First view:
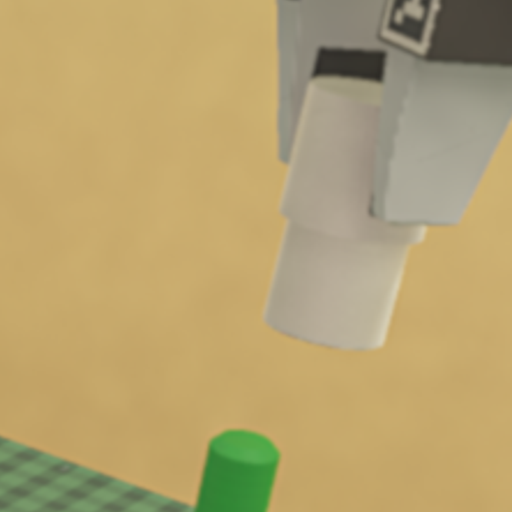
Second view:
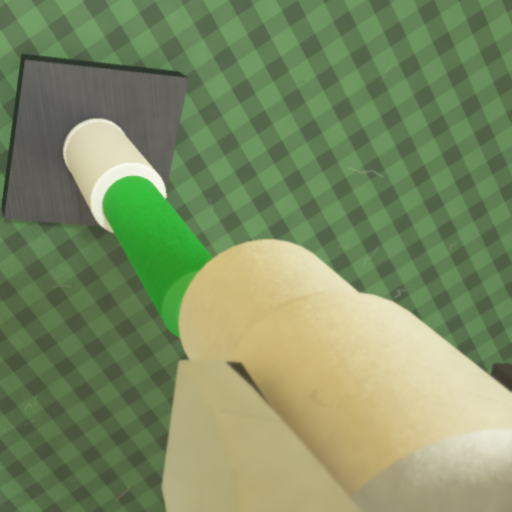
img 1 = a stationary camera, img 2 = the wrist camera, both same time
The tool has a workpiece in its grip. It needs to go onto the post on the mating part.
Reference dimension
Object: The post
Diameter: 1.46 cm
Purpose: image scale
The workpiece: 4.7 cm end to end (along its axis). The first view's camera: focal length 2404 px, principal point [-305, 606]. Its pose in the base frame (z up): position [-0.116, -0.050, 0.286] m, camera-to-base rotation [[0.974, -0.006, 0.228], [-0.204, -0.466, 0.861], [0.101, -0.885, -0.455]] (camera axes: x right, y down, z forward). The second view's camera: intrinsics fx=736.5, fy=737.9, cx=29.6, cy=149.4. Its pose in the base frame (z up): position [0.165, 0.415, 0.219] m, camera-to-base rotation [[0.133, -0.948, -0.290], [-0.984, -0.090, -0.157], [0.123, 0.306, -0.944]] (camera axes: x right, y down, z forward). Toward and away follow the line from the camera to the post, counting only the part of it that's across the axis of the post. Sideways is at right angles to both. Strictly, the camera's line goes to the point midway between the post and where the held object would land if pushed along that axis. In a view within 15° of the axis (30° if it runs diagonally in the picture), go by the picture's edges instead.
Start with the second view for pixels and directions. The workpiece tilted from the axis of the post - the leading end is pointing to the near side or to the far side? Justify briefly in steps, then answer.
If it were straight, the workpiece would be seen about 39° from end-on
It's seen about 34° from end-on
Its tail end leans 39 - 34 = 5° to the near side, so its leading end points to the far side
Answer: far side
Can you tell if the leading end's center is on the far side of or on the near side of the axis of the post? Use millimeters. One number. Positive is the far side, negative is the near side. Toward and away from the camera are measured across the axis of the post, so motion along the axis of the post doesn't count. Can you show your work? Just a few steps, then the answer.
The second view: leading end at [258, 315], post at [204, 311]
The first view: leading end at [322, 330], post at [246, 439]
Let g be the gap along the axis, d the offset away from the second view's camera, and s the offset to the right in the second view
s ≈ 6.7 mm
In the second view it looks 4.6 mm out along the axis: 0.59 g + 0.81 d - 0.03 s = 4.6
In the first view it looks 24.0 mm out along the axis: 0.93 g - 0.34 d - 0.11 s = 24.0
Solving: g = 22.7 mm, d = -10.6 mm
Answer: -10.6
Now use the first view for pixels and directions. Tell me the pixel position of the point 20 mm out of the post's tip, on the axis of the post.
[267, 346]
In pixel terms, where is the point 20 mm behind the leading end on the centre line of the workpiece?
[347, 233]
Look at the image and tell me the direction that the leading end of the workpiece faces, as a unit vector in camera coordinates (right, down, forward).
[-0.15, 0.91, 0.39]
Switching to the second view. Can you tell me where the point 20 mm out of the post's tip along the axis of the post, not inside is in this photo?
[248, 377]
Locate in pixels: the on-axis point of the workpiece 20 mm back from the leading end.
[320, 392]
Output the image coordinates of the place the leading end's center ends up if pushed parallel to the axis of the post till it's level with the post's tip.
[204, 248]
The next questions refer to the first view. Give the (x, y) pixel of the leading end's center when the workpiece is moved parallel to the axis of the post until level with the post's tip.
[297, 435]
